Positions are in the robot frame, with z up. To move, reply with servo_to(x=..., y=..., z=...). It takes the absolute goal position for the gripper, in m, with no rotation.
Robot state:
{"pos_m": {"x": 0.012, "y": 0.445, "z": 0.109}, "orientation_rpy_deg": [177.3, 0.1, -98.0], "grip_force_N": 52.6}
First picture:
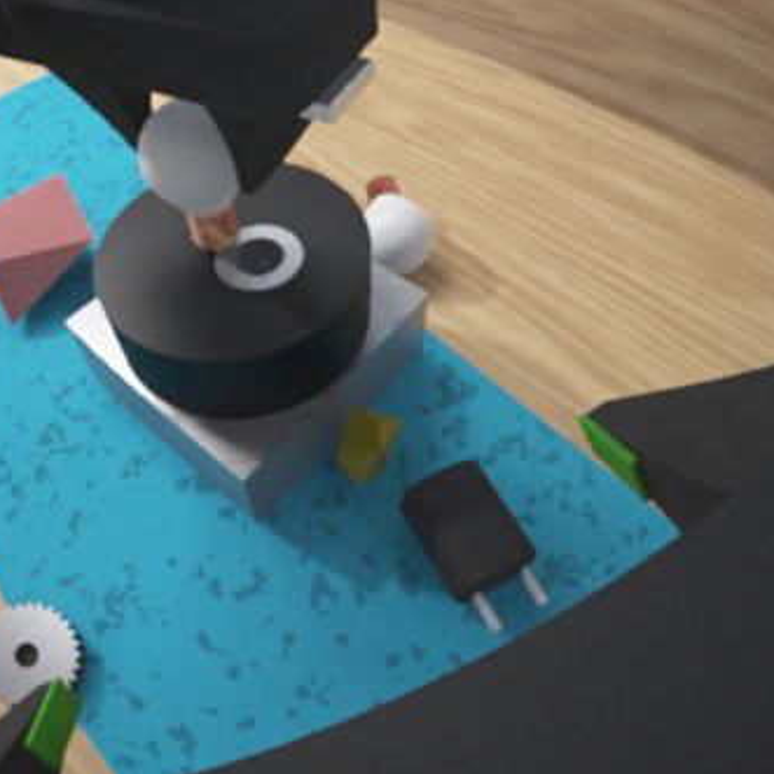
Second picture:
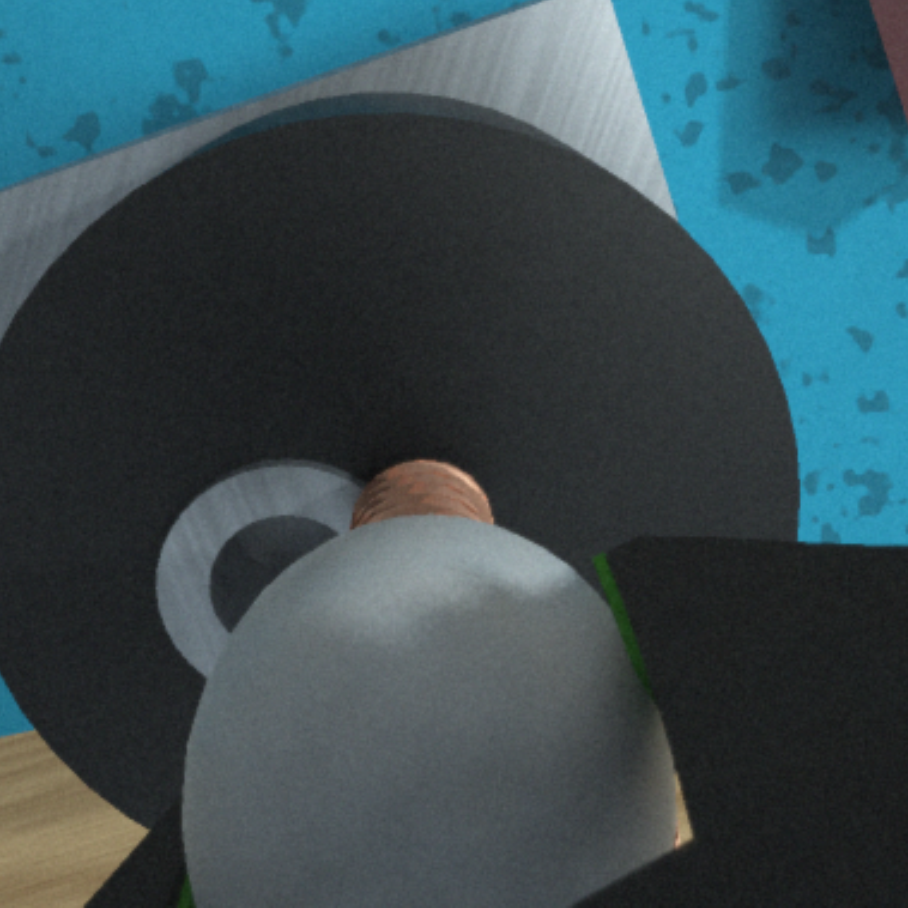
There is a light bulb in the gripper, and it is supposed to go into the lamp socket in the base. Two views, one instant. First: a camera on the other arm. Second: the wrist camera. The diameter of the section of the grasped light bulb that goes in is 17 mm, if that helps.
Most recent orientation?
[177.3, 0.1, -98.0]

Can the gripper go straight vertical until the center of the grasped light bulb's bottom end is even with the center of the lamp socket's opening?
servo_to(x=0.012, y=0.445, z=0.107)
